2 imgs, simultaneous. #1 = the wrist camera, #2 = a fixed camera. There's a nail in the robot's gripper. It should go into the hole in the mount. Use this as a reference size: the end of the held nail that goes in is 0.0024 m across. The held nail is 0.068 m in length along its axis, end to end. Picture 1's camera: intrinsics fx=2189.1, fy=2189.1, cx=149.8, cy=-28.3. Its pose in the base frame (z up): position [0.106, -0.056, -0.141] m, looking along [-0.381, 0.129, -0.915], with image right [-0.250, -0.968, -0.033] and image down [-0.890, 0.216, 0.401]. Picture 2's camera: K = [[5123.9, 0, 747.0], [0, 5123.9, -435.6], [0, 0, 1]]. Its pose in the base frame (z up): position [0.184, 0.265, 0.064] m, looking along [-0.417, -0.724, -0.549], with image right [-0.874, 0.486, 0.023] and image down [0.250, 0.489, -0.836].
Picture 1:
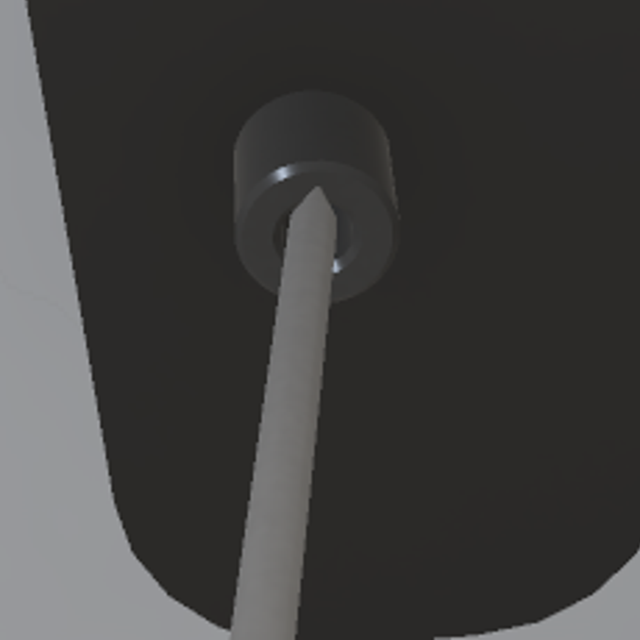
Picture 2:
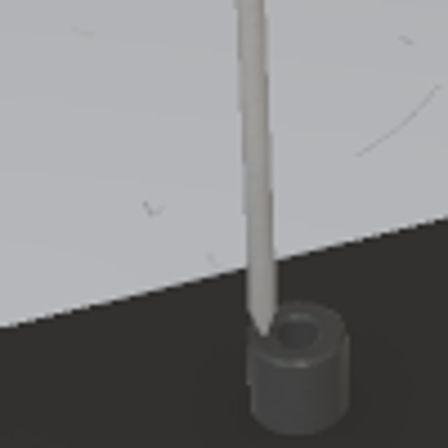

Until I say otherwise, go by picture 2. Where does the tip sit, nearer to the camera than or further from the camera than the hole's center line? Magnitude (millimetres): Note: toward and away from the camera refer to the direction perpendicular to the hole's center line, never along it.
nearer, 0.5 mm
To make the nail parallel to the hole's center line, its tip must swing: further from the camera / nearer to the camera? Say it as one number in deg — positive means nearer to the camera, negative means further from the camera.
6
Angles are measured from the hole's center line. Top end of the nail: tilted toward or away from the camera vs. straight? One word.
toward
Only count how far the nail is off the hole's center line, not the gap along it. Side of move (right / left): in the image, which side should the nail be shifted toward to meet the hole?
Right
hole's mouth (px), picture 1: [317, 237]
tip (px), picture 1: [317, 189]
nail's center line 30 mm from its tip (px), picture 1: [272, 556]
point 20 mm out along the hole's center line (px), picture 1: [334, 472]
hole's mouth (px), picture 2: [296, 330]
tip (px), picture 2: [264, 335]
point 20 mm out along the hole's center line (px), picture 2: [291, 154]
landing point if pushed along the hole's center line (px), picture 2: [264, 336]
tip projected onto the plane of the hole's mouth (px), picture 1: [317, 187]
